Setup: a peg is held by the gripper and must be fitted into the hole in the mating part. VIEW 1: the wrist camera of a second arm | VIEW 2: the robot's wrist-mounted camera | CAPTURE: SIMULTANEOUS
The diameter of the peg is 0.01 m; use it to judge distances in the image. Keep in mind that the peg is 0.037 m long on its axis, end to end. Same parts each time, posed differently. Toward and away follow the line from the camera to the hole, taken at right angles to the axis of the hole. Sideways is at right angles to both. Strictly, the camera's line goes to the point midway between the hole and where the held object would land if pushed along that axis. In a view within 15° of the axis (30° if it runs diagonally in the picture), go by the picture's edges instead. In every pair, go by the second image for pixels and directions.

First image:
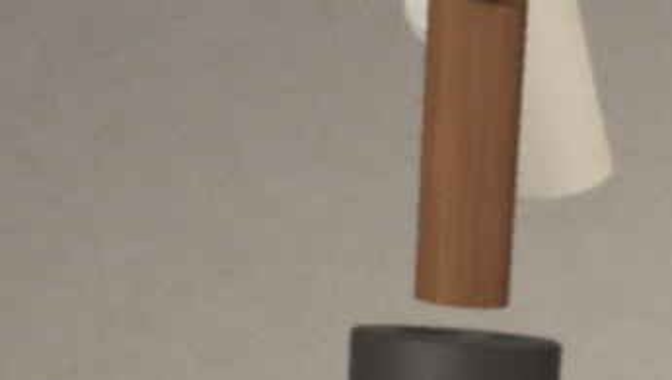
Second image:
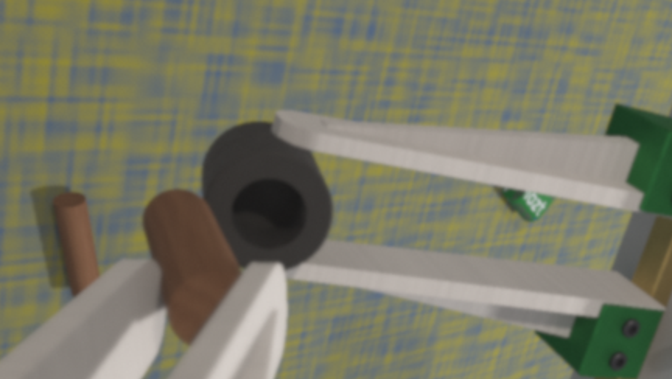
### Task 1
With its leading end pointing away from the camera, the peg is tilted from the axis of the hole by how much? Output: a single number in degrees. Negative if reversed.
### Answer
0
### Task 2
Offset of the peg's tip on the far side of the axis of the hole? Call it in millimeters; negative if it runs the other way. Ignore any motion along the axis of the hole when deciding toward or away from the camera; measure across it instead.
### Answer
-0.8
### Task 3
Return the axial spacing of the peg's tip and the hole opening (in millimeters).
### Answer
2.7 mm

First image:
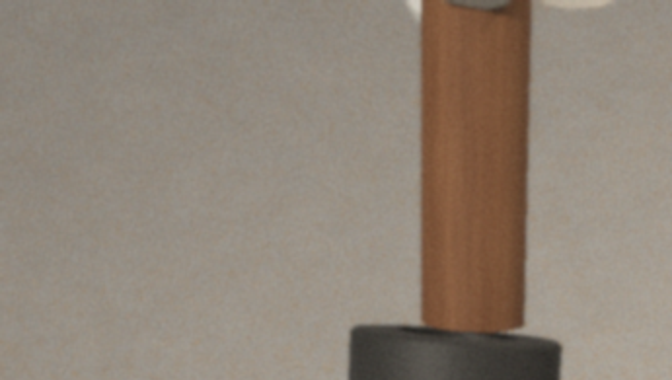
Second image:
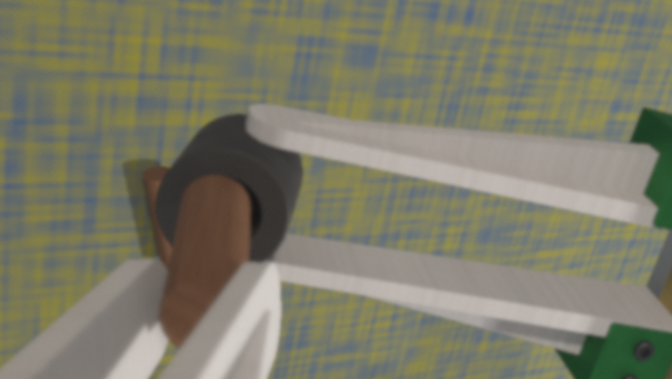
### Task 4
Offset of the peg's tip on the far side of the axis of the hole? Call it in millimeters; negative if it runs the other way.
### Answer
-0.8
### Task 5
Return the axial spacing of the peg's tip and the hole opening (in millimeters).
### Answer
1.2 mm

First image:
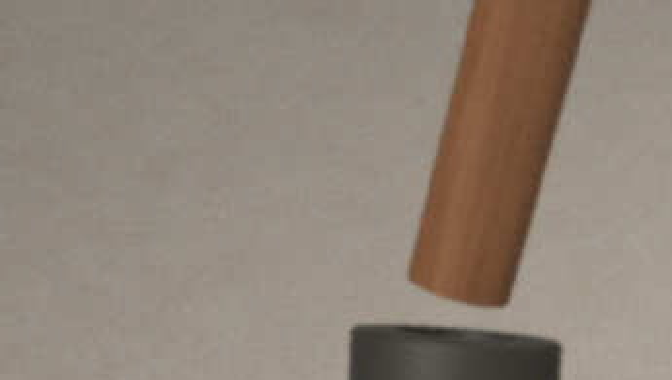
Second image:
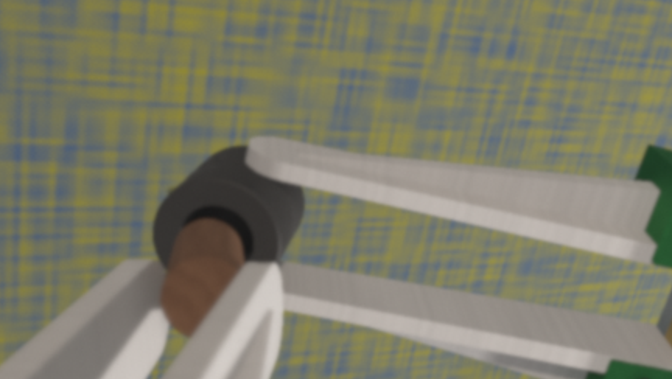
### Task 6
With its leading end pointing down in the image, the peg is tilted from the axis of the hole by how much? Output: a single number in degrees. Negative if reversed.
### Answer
10
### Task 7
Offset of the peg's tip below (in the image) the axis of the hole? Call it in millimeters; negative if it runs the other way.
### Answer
0.2
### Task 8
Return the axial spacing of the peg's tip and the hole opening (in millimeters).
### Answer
4.4 mm

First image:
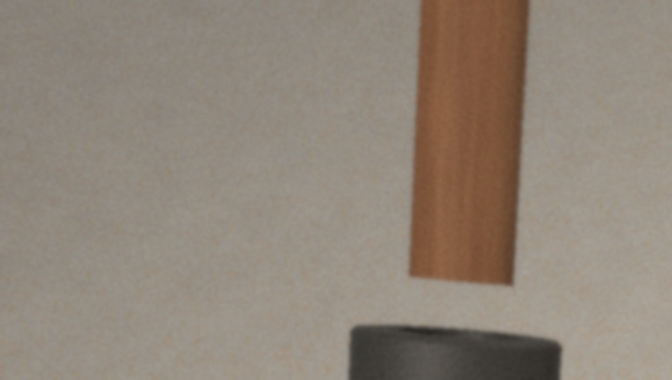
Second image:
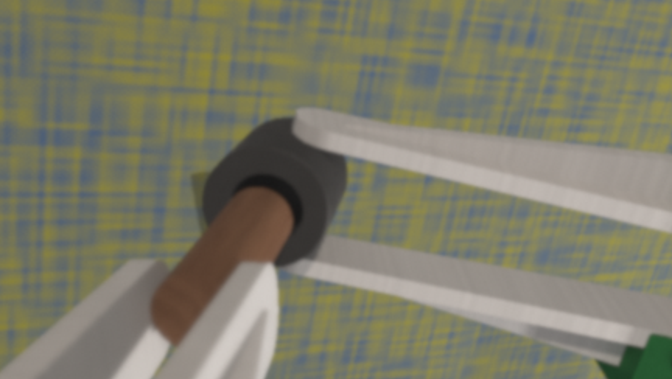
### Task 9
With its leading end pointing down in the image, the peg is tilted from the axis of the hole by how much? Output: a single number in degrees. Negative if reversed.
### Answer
0
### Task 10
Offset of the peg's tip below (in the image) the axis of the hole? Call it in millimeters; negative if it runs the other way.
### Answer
0.0
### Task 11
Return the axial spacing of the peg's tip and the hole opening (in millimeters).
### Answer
5.1 mm

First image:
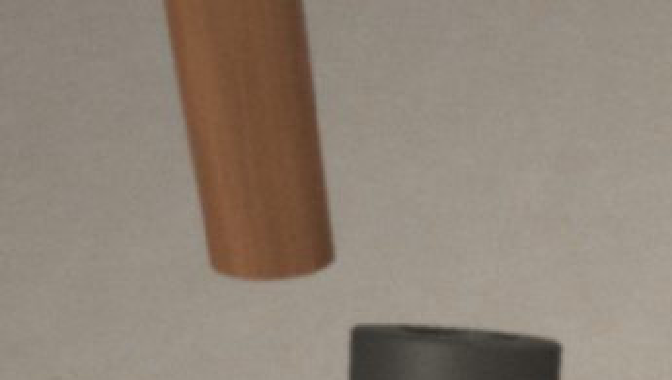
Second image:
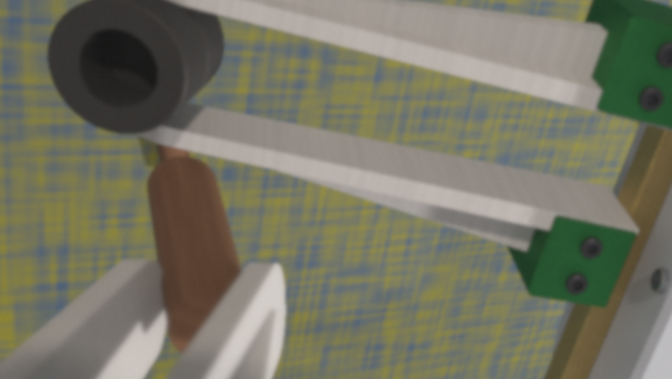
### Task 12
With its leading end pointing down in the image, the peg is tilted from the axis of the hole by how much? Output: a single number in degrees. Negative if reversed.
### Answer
-8
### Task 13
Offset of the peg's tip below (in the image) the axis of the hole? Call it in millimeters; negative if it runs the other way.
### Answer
16.2
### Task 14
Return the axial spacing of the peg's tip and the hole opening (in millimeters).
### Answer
5.8 mm

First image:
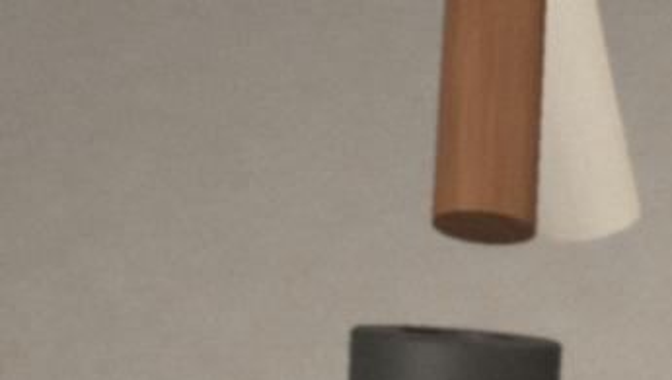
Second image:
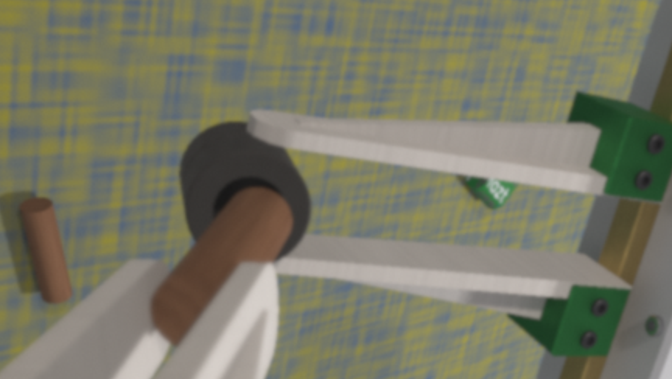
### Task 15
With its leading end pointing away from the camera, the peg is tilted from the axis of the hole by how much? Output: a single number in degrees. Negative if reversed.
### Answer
5
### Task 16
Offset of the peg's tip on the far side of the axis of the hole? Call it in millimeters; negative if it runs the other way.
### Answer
-1.7
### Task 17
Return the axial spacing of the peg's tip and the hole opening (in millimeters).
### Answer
10.4 mm
